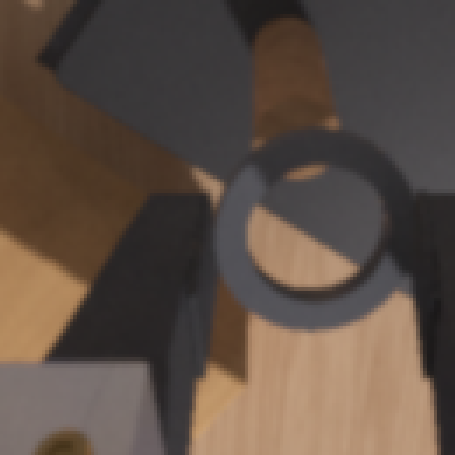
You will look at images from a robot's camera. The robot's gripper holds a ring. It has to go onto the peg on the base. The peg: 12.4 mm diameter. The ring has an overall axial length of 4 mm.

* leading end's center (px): (314, 222)
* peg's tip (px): (297, 139)
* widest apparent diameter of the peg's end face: 88 px
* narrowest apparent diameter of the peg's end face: 79 px
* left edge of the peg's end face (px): (253, 144)
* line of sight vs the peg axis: 26°
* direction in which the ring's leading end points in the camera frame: [-0.15, -0.16, 0.98]
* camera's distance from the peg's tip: 11.7 cm
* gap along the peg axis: 12 mm
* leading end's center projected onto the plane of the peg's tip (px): (308, 176)
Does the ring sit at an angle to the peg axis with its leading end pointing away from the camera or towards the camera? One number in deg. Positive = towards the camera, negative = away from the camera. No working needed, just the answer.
-9
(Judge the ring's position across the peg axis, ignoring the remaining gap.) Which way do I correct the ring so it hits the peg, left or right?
left
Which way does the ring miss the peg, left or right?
right
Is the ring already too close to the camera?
No
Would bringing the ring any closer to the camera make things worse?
No
